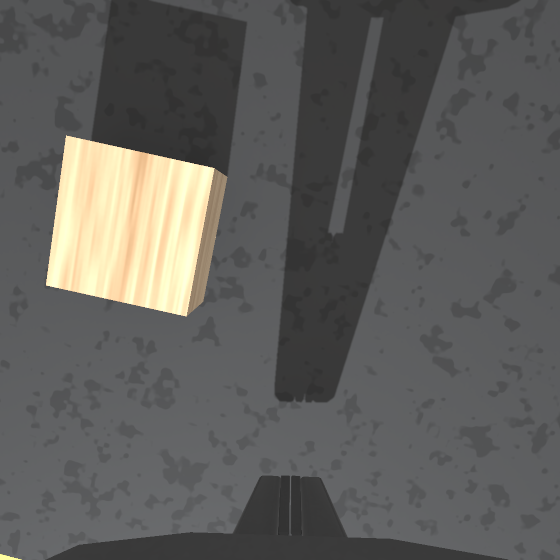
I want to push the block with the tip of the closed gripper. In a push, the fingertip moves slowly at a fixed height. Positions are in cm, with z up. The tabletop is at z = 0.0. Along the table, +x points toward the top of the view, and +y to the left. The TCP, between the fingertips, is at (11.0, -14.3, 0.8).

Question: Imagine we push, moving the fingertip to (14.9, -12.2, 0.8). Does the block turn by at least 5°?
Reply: No.
